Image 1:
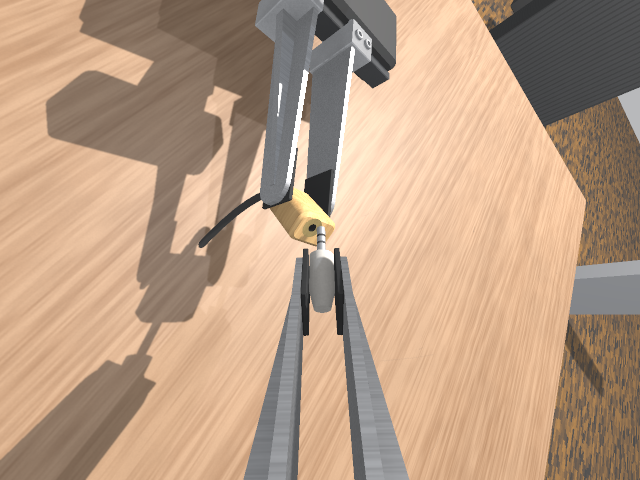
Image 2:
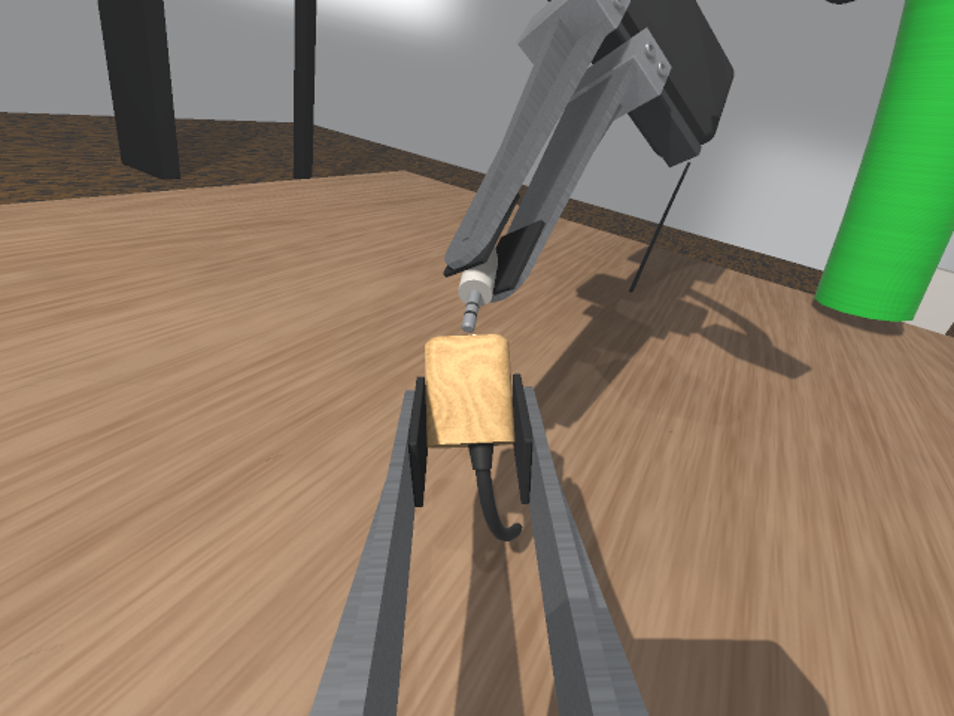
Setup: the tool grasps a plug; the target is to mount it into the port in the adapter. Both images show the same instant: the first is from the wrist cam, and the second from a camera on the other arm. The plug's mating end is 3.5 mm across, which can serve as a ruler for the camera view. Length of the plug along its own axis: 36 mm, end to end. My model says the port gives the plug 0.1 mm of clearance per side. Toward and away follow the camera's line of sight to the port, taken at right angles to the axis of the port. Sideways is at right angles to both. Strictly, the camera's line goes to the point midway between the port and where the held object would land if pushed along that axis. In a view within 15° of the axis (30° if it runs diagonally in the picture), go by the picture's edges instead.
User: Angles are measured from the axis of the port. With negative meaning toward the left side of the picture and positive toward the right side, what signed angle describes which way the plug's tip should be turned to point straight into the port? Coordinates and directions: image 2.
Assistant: +10°
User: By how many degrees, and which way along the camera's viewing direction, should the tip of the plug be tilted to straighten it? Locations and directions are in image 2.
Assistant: 29° away from the camera
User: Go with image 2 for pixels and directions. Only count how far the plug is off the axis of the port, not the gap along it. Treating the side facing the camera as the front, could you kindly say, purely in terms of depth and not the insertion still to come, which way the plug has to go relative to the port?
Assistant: Toward the back
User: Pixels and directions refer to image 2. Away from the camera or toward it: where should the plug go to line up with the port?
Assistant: Away from it
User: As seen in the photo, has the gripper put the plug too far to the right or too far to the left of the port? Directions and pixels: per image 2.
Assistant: It has put it too far to the left.
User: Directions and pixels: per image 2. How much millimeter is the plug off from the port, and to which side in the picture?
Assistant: 1.9 mm to the left
